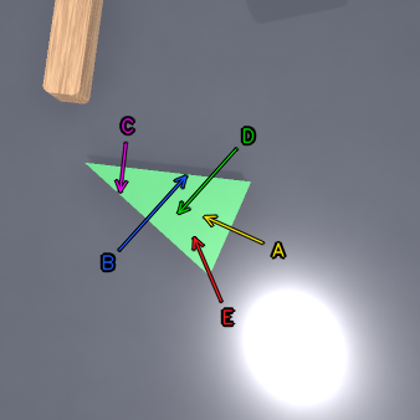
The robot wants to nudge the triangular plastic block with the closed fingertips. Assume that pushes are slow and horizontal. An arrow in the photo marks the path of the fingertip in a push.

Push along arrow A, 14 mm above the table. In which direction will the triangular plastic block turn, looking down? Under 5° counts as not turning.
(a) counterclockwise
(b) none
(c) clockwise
b
